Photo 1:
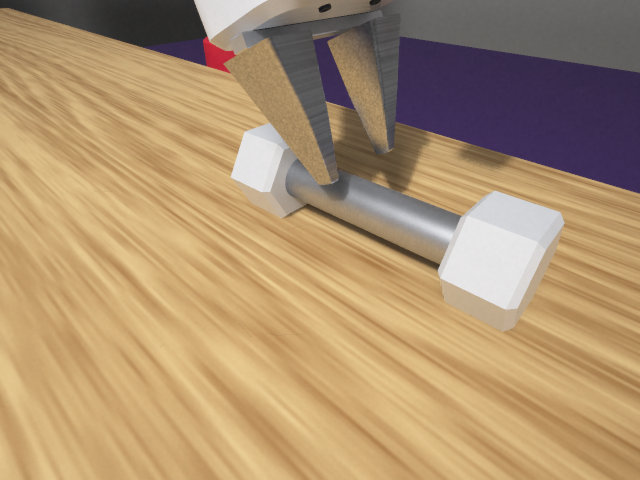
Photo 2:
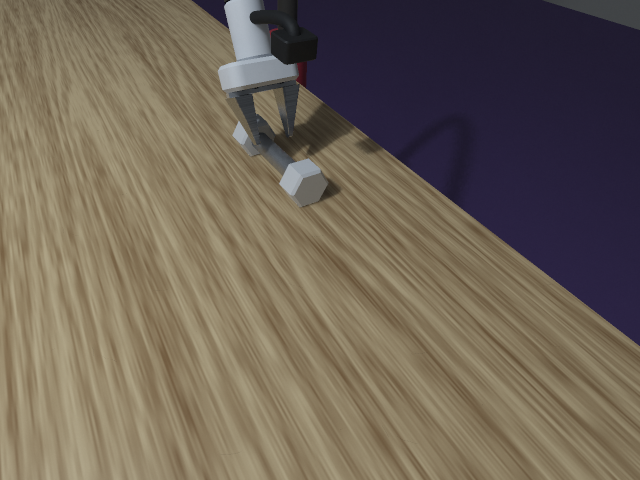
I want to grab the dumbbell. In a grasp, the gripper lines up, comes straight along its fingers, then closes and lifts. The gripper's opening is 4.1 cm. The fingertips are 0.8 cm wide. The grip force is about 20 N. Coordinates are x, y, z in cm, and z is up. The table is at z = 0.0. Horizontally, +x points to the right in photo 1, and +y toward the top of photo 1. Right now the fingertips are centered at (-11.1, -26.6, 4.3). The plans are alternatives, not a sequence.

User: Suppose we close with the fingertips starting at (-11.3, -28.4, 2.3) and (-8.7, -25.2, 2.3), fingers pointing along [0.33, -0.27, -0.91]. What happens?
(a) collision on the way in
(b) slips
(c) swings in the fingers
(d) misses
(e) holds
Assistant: e

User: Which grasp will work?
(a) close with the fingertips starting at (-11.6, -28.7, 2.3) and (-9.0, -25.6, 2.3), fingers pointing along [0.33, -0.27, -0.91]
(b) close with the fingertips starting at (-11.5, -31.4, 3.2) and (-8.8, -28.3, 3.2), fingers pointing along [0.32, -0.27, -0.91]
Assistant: (a)

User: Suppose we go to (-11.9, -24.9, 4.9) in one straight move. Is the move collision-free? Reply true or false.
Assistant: true

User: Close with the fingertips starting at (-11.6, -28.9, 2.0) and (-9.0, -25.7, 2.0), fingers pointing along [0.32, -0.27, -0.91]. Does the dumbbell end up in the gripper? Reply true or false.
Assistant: true

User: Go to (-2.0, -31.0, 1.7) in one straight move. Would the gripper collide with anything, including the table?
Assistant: Yes.
